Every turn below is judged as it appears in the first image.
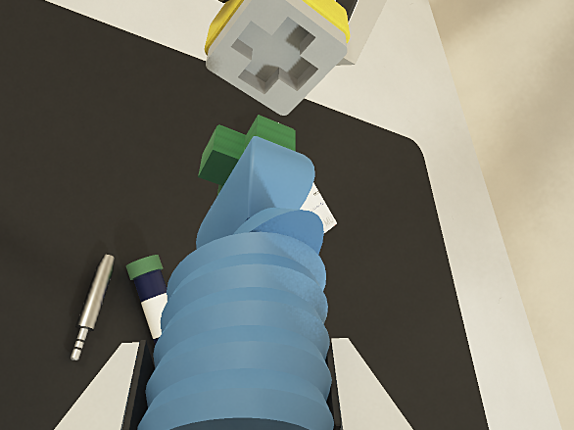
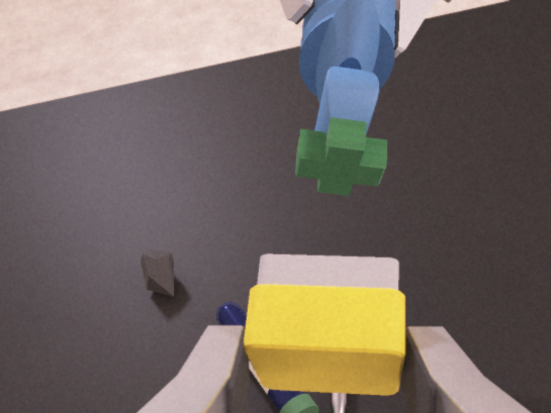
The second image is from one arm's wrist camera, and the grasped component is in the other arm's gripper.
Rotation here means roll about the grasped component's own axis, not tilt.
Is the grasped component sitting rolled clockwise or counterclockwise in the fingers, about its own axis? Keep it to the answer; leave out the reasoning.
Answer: Clockwise
